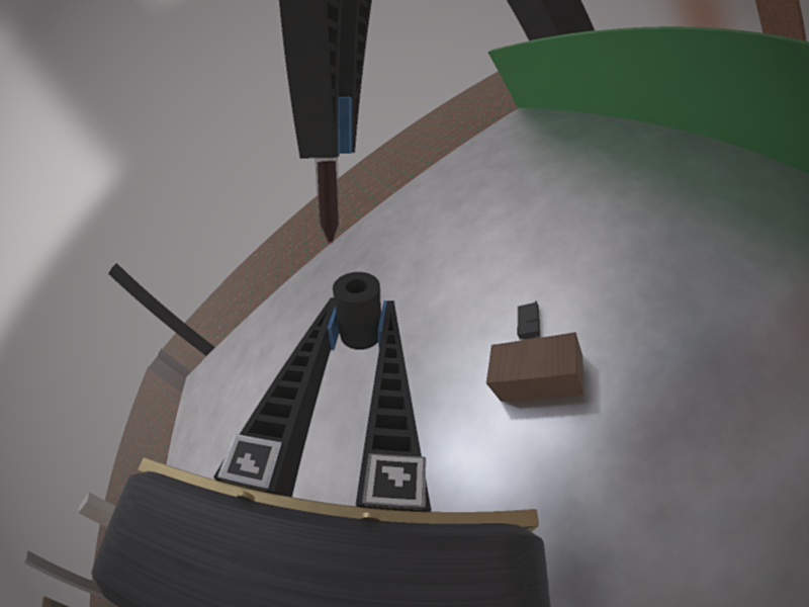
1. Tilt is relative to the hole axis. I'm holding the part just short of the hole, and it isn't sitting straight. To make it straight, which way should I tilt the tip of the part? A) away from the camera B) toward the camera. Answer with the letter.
A
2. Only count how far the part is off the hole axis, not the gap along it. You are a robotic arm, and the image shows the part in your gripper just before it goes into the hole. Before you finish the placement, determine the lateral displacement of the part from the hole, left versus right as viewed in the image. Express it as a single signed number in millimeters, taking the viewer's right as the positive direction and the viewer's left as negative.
-8.6 mm
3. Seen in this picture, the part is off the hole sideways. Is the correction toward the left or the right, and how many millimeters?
Toward the right, 8.6 mm
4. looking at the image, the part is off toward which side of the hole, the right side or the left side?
the left side
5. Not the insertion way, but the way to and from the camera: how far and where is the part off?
9.1 mm too far from the camera
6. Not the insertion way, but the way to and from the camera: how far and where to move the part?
9.1 mm closer to the camera
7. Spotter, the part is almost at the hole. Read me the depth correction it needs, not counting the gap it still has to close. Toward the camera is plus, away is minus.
+9.1 mm
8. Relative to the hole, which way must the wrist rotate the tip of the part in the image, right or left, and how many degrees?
Right, 3 degrees
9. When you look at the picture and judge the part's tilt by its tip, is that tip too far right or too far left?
The tip is too far left.
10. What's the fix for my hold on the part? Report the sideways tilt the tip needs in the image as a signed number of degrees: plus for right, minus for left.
3°
